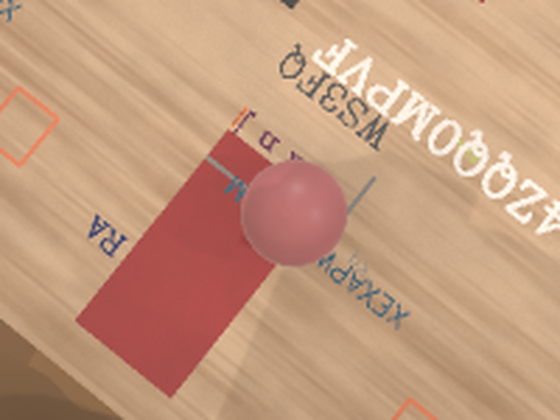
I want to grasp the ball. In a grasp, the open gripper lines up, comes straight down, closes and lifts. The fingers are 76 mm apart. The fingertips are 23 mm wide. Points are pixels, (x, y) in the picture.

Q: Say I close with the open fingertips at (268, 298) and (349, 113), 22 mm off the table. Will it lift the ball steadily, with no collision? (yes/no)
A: yes
